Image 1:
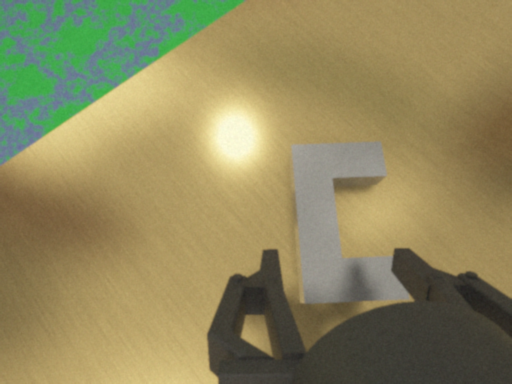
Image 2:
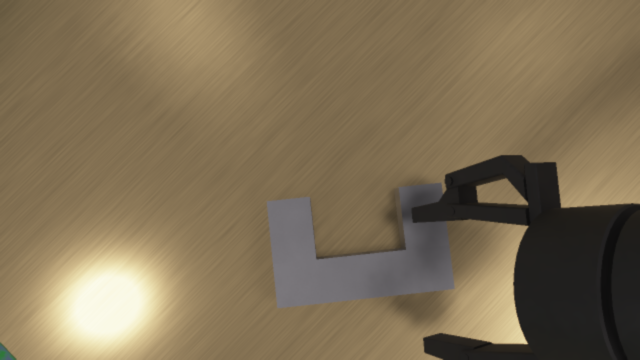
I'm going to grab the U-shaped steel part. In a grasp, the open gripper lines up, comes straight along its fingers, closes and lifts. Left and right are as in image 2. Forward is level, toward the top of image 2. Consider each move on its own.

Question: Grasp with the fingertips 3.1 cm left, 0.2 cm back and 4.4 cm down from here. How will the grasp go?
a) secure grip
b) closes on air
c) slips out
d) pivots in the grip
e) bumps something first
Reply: a

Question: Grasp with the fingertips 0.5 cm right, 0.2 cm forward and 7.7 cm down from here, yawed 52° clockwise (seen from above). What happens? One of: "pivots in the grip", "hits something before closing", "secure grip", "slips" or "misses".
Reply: hits something before closing

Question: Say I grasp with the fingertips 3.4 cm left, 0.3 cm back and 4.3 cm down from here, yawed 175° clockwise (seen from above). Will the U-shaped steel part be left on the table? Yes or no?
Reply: No

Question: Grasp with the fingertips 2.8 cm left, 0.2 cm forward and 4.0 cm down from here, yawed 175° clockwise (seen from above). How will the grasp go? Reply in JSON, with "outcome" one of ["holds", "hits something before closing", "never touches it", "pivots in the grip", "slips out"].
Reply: {"outcome": "holds"}

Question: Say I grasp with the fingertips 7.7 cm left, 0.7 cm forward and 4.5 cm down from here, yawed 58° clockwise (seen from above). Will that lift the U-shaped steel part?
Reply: No.

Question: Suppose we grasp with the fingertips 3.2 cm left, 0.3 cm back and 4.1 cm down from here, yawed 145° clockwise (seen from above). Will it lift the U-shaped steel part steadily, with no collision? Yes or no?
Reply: No

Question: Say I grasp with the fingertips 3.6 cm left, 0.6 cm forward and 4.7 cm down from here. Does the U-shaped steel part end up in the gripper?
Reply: Yes.

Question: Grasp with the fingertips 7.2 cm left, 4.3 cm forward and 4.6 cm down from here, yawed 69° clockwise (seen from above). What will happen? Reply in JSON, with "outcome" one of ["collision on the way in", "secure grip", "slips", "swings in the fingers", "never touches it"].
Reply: {"outcome": "swings in the fingers"}

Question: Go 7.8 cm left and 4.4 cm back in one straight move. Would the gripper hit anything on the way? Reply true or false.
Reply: false

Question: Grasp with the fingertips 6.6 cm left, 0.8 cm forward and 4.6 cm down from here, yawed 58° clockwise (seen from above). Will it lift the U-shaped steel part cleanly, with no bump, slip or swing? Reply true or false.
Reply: false
